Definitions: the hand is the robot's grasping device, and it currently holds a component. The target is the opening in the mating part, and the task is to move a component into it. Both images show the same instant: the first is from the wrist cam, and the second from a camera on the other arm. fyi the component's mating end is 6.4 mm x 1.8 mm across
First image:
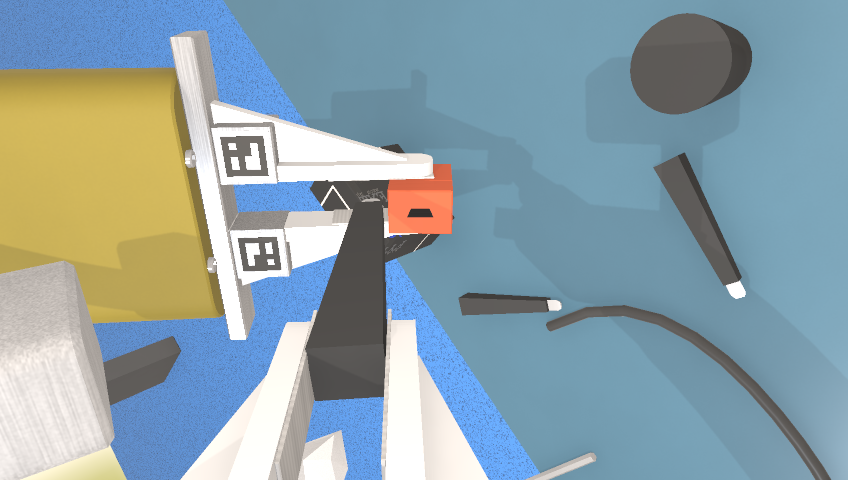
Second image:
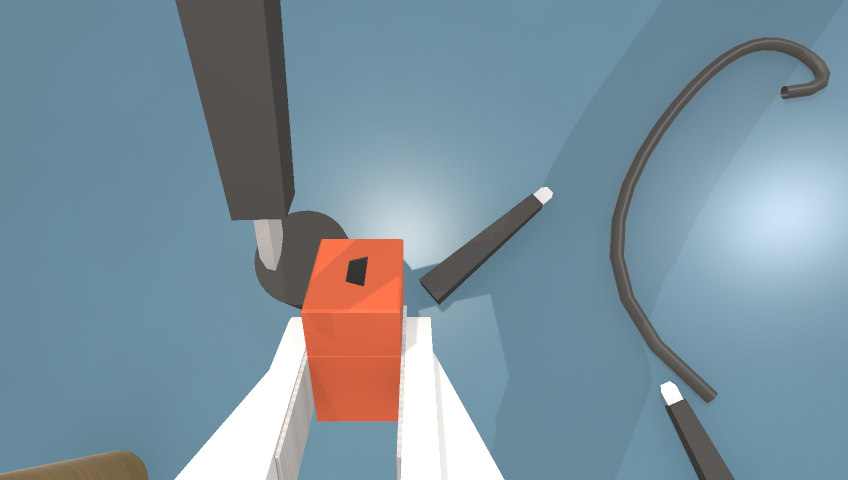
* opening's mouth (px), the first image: (420, 213)
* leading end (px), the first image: (371, 200)
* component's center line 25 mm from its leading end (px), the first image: (365, 242)
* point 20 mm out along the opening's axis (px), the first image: (418, 244)
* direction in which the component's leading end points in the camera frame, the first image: [-0.04, -0.46, 0.89]
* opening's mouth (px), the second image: (356, 270)
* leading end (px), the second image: (273, 262)
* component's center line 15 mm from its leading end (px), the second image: (255, 147)
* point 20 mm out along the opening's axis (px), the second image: (347, 151)
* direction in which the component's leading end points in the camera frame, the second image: [-0.01, 0.86, 0.50]
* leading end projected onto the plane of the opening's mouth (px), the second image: (285, 327)
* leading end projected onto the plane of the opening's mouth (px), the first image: (375, 186)
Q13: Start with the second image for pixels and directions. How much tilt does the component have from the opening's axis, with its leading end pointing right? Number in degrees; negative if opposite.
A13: -1
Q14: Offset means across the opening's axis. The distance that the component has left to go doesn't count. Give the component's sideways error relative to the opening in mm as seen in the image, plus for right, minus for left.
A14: -11.1 mm
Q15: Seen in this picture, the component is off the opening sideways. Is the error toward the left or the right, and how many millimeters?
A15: Toward the left, 11.1 mm
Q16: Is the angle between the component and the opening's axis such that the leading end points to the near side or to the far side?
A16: near side
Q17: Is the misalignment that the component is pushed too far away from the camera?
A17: No
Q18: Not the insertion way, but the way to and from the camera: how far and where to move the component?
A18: 10.8 mm farther from the camera
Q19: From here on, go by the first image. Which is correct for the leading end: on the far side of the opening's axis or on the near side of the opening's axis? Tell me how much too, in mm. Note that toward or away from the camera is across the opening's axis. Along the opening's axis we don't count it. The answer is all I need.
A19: near side, 6.3 mm
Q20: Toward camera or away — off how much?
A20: 6.3 mm toward the camera.
